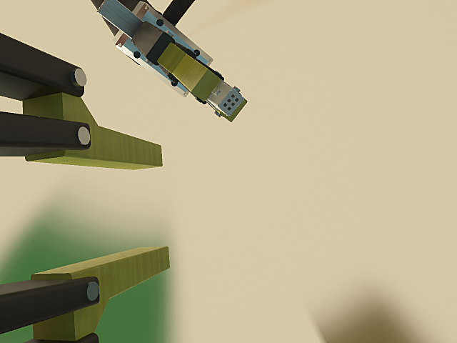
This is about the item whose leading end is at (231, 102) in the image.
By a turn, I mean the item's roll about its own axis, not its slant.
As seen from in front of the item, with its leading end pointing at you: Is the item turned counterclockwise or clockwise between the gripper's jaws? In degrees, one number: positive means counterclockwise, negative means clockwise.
-5
